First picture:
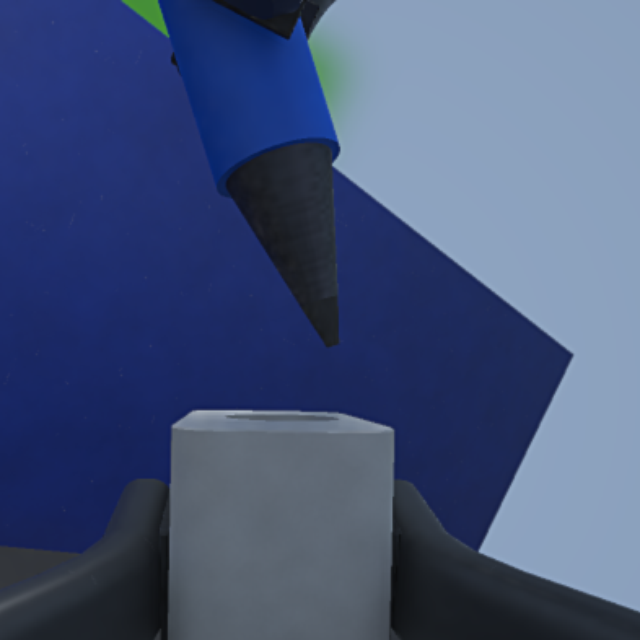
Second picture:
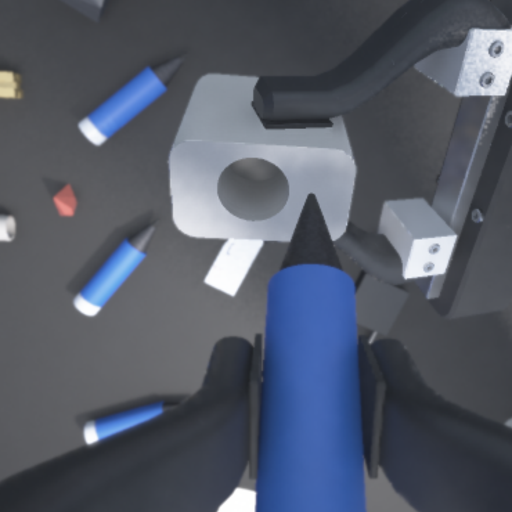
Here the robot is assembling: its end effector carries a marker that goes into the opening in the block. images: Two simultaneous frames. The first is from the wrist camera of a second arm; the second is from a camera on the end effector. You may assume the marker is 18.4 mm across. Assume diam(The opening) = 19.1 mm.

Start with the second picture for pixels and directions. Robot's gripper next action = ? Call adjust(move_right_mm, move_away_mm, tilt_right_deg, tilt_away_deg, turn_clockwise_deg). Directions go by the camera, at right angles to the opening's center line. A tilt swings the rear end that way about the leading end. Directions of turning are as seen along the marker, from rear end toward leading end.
adjust(-14.7, 4.7, 3, -18, 0)

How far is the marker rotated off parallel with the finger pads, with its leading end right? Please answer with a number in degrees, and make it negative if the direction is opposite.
1

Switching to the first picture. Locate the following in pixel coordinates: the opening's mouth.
(282, 417)

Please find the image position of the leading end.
(333, 345)

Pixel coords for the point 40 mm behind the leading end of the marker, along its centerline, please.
(249, 76)

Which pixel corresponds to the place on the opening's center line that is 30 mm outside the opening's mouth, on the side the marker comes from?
(286, 236)

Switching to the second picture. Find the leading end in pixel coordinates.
(311, 195)

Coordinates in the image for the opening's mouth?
(253, 190)

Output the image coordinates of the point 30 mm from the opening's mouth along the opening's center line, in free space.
(248, 259)

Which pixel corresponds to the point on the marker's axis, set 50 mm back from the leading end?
(310, 398)

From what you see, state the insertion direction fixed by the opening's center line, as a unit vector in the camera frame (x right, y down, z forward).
[-0.05, -0.61, 0.79]

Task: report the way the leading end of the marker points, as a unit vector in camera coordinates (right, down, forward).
[0.01, -0.83, 0.56]

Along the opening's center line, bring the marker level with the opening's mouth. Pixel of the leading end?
(309, 174)

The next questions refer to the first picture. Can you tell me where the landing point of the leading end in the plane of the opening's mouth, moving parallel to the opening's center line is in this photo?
(331, 423)

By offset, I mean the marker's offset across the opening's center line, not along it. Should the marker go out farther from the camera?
Yes
